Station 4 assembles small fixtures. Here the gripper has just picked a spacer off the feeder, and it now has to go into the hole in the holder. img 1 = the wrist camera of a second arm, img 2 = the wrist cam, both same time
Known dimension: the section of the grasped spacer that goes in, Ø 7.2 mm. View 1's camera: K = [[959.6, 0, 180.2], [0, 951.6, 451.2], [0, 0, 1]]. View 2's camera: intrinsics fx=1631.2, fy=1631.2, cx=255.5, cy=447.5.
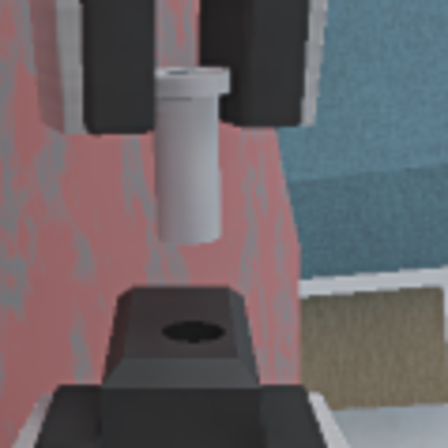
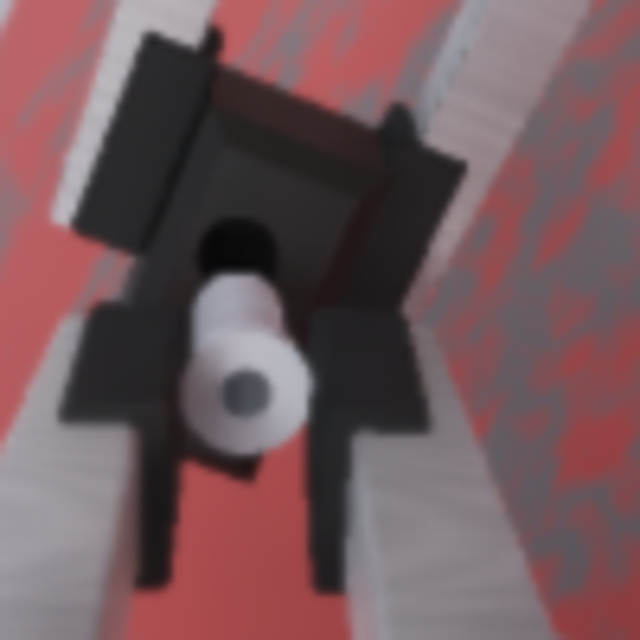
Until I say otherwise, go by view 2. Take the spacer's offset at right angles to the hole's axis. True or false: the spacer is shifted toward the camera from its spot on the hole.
False

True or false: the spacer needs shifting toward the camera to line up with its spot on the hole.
True
